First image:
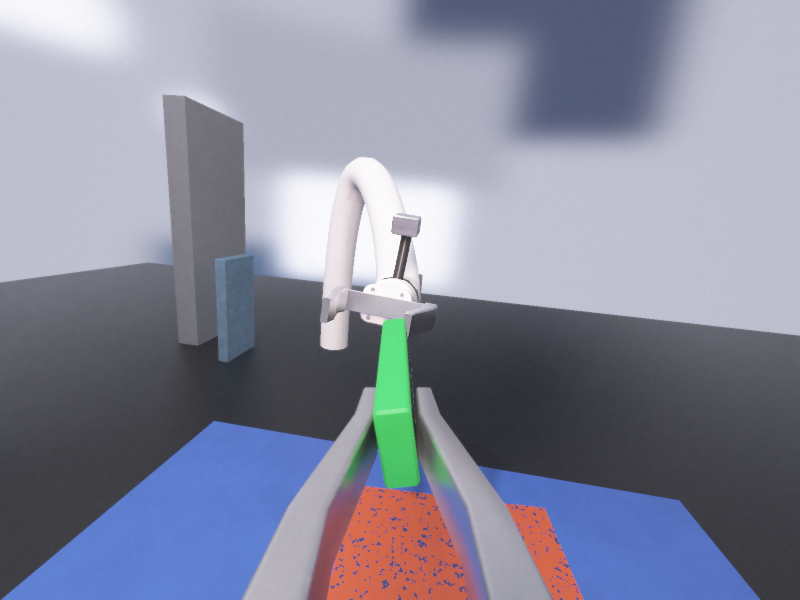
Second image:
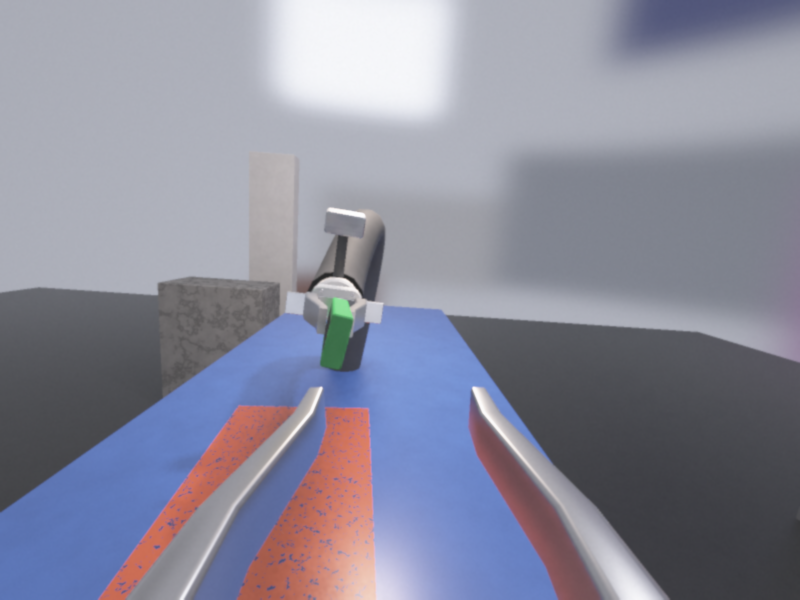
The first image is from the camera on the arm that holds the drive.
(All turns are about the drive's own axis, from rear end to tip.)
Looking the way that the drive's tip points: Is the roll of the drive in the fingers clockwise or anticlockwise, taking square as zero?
Anticlockwise
